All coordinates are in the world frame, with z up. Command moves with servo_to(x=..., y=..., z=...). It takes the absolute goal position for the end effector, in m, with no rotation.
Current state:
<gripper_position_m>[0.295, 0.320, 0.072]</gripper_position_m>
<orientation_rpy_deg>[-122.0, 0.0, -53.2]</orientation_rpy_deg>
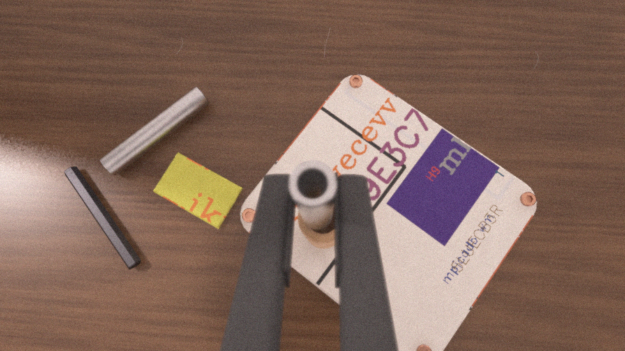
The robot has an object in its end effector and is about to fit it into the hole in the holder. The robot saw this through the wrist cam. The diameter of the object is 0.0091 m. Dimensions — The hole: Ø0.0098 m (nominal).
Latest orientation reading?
[-122.0, 0.0, -53.2]

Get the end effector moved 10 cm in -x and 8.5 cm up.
servo_to(x=0.195, y=0.320, z=0.157)
